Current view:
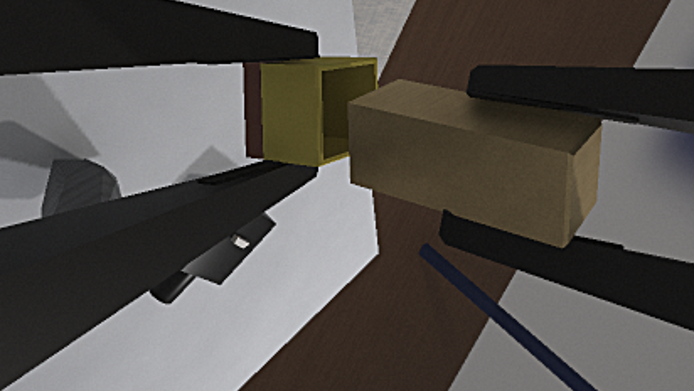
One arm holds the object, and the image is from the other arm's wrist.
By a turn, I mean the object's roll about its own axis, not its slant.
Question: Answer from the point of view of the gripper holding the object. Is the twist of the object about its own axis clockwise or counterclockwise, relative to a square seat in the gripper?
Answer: counterclockwise

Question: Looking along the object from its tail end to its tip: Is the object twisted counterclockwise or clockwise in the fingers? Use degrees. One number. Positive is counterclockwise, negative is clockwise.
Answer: 30

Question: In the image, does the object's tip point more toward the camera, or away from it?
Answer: away
